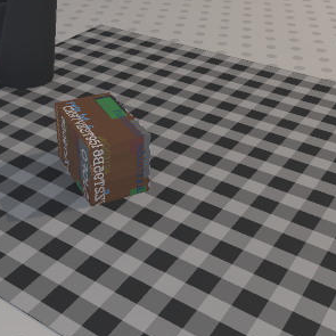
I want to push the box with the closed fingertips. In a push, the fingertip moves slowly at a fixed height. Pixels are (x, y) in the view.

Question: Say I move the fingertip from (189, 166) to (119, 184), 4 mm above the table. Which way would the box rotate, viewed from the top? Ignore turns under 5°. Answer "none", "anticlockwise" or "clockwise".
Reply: clockwise
